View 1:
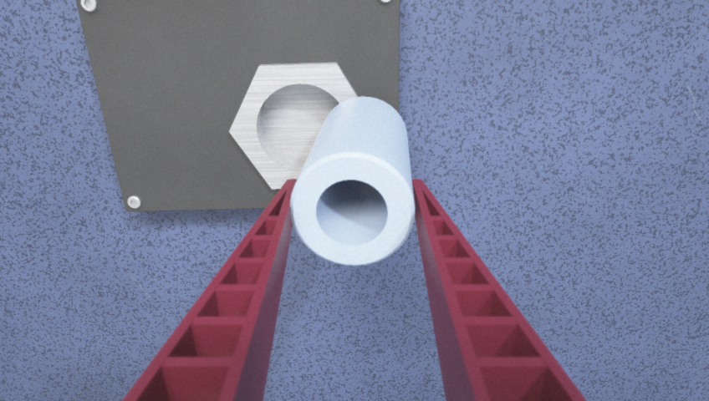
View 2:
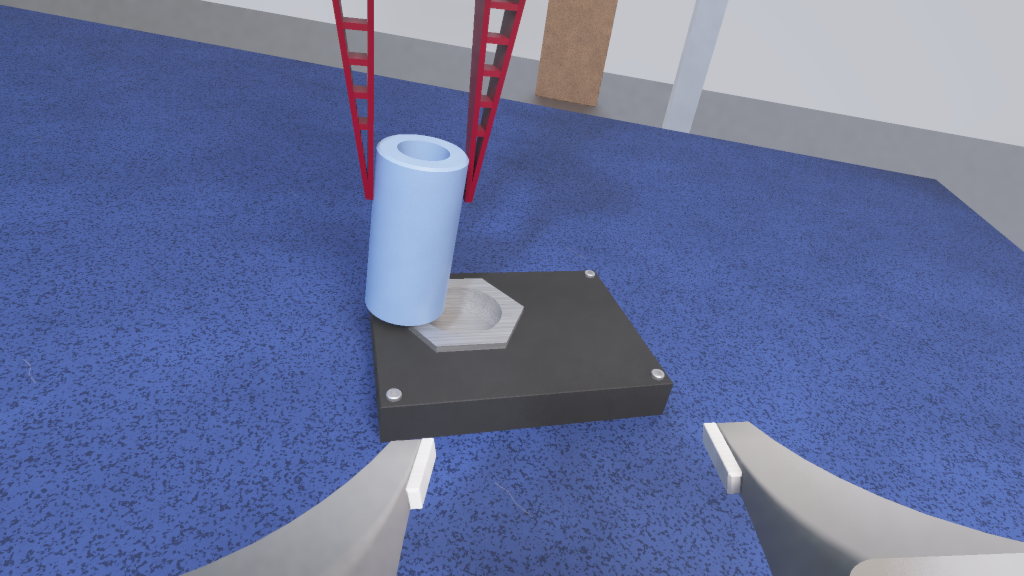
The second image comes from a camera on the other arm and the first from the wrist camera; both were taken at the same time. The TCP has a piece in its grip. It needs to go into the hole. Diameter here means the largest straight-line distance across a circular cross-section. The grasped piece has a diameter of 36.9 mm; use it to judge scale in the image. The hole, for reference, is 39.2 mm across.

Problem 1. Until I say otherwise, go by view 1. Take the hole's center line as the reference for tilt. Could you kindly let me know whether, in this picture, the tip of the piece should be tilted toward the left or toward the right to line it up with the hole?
The tip should be tilted toward the left.
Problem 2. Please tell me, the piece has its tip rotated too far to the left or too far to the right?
Too far to the right.
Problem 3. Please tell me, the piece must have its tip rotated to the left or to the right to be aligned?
To the left.
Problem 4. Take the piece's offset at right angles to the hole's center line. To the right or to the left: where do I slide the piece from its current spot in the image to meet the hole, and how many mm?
To the left, 26 mm
